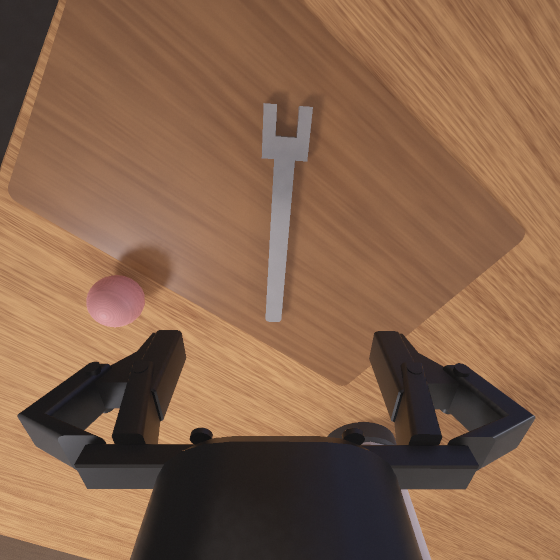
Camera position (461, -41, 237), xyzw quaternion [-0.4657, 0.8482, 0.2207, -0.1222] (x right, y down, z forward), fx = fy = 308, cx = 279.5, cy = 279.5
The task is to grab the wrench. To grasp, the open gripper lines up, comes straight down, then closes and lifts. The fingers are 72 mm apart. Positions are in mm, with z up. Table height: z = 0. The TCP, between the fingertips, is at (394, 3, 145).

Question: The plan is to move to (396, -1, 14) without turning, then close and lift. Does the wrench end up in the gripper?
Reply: No.

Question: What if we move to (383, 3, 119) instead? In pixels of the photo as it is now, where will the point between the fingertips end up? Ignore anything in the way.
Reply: (290, 322)

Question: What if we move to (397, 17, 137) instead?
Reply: (246, 341)

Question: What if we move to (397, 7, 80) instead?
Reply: (270, 267)

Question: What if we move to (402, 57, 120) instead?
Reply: (176, 344)
